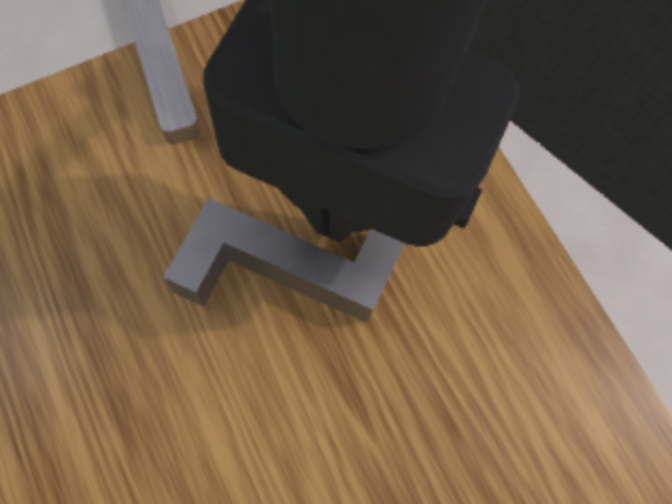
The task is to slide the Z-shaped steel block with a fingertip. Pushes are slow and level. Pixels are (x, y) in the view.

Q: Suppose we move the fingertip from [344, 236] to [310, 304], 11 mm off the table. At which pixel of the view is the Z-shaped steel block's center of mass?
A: [288, 261]

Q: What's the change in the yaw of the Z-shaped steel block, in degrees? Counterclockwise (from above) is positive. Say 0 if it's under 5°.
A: -32
